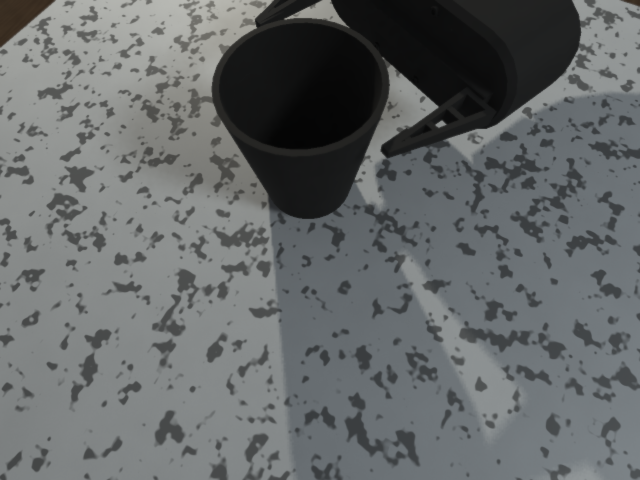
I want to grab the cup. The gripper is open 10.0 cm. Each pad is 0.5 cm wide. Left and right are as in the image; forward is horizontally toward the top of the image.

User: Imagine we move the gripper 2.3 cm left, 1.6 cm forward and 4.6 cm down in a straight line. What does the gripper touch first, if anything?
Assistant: The cup
